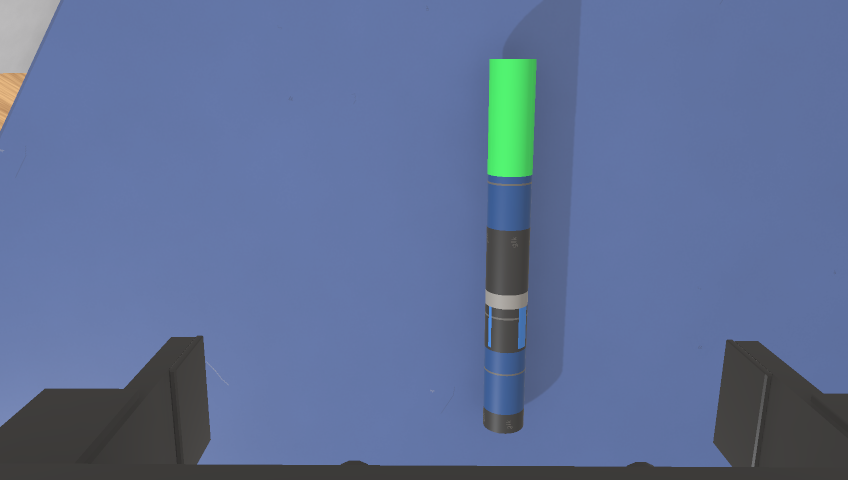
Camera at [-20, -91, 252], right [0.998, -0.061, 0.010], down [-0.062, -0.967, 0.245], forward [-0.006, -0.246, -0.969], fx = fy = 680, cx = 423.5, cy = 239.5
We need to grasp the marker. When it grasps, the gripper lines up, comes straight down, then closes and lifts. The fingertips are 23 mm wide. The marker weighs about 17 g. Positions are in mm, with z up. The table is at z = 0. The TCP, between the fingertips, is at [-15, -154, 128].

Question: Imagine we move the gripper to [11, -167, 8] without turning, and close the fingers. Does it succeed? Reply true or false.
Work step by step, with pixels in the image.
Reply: Open fingertips: [377, 268] and [649, 271]
Their height above the table: 8 mm
Way in: clear.
The fingers overlap it by 8 mm from their tips.
Width at the pads: 15 mm
Once gripped, the pads press on it about 5° from head-on.
Weight: about 17 g
Center of mass: [507, 252], 7 mm horizontally from the middle of where it's gripped
The pads can hold that.
Answer: true

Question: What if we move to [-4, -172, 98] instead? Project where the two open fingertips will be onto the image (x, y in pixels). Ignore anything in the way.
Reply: [295, 395] and [704, 398]

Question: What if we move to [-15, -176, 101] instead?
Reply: [252, 418] and [667, 421]
